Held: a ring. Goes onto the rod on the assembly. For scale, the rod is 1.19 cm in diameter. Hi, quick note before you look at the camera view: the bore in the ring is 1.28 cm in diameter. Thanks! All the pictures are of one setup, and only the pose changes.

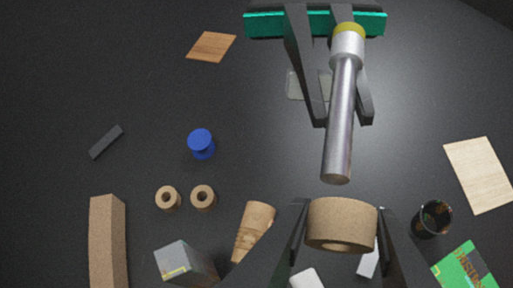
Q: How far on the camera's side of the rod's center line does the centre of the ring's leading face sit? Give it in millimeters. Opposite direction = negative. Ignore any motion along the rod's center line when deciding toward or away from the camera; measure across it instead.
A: -4.1
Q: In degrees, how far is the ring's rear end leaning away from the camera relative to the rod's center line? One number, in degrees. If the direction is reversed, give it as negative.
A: -0.2
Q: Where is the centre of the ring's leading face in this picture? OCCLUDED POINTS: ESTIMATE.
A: (343, 209)

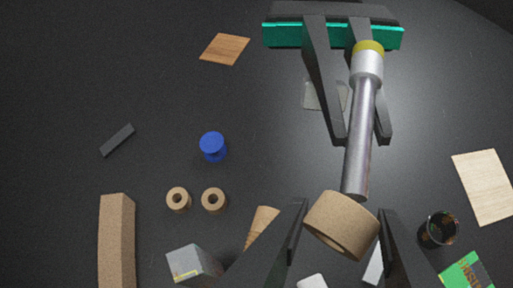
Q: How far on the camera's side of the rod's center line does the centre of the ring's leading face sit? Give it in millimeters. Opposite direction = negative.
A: 3.6
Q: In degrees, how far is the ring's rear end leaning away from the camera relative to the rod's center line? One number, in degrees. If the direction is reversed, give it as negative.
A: 1.4
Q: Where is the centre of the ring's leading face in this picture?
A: (352, 210)

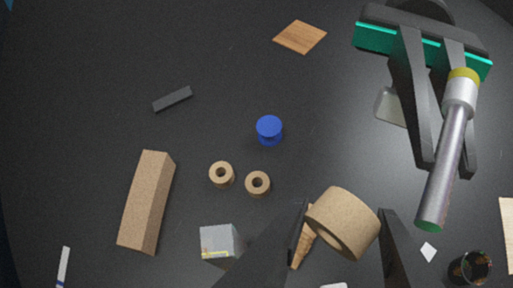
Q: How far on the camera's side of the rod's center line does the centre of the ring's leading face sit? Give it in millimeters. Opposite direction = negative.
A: 1.7
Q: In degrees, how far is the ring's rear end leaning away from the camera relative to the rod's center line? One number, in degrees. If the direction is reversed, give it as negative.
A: -2.3
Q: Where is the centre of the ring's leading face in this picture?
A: (354, 210)

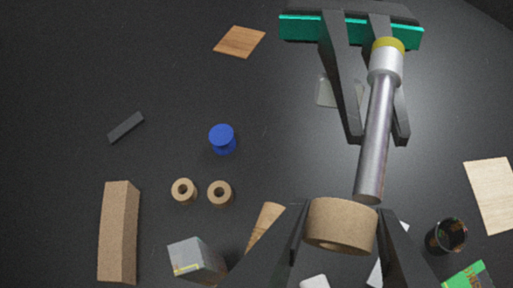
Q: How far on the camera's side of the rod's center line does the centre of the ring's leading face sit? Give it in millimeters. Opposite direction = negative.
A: -2.3
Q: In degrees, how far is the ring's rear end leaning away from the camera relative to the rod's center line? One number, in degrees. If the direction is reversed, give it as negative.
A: 1.9
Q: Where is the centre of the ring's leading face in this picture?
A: (344, 210)

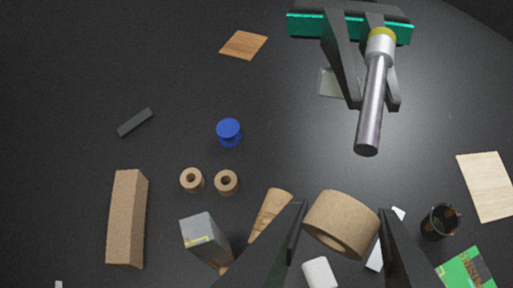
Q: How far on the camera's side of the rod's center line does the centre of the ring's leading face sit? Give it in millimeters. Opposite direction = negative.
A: 7.7
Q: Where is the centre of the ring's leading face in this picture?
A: (350, 210)
